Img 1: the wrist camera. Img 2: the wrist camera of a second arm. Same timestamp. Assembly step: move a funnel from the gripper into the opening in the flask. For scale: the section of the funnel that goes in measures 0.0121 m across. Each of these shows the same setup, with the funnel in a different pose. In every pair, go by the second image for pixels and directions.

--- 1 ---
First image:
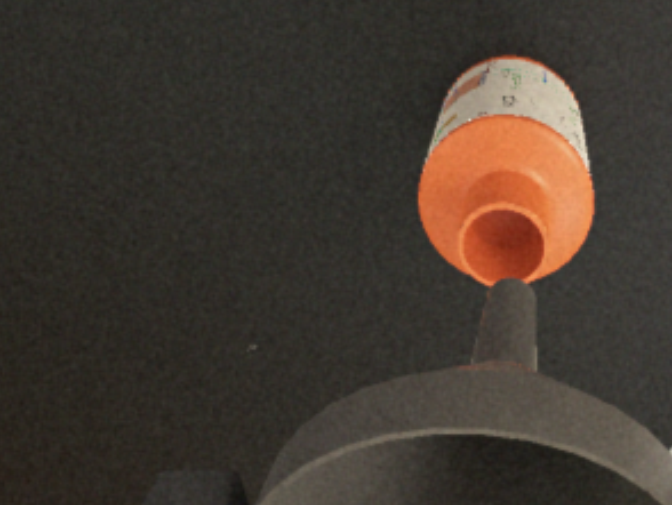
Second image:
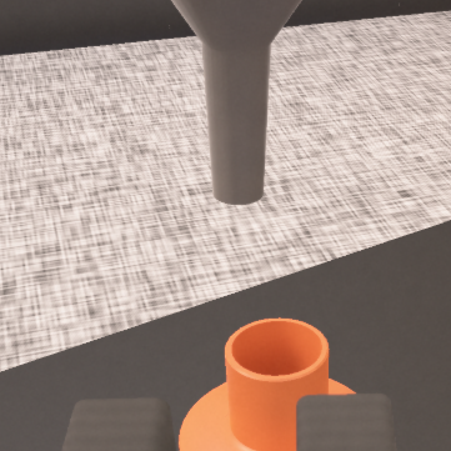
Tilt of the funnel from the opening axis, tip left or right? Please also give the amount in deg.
2 degrees left

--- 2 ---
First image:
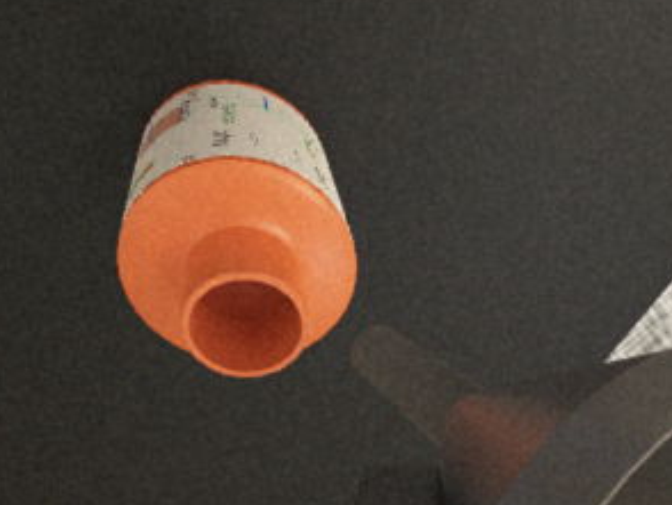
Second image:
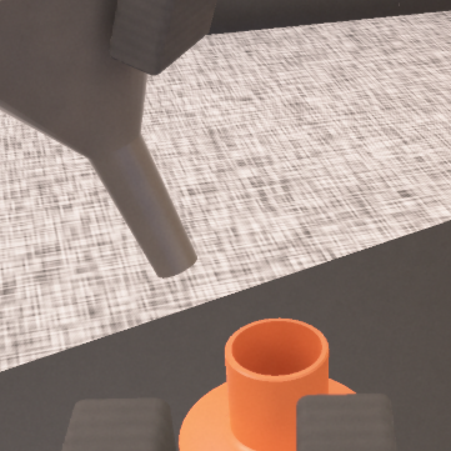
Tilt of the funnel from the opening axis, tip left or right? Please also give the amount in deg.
21 degrees right

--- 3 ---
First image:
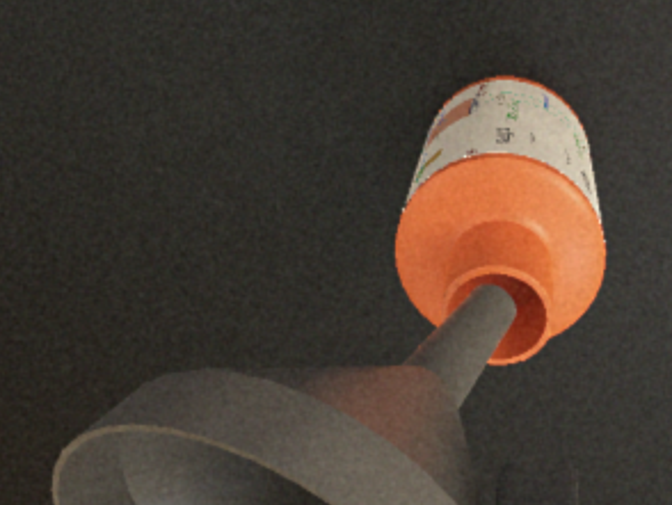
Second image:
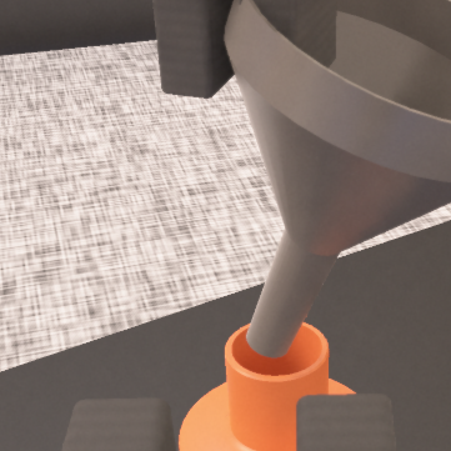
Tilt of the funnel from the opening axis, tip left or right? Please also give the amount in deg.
20 degrees left

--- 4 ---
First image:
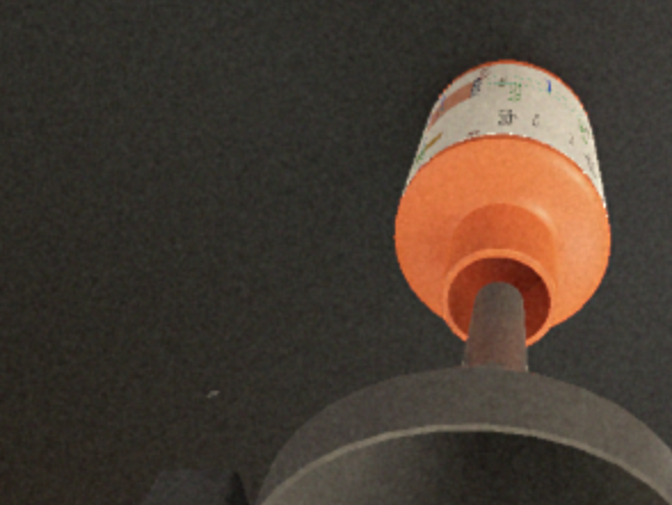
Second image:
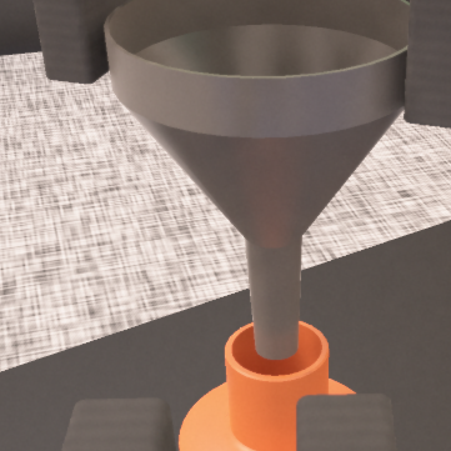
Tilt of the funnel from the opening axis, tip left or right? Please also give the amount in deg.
0 degrees

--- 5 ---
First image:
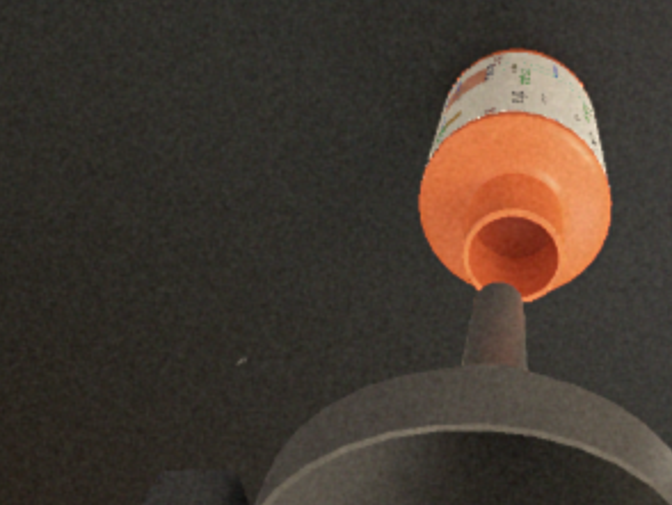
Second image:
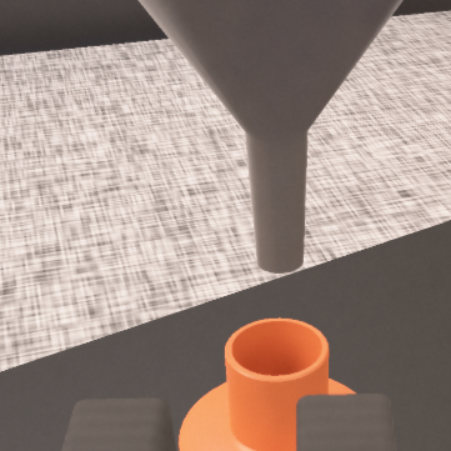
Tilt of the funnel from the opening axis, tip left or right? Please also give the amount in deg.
0 degrees
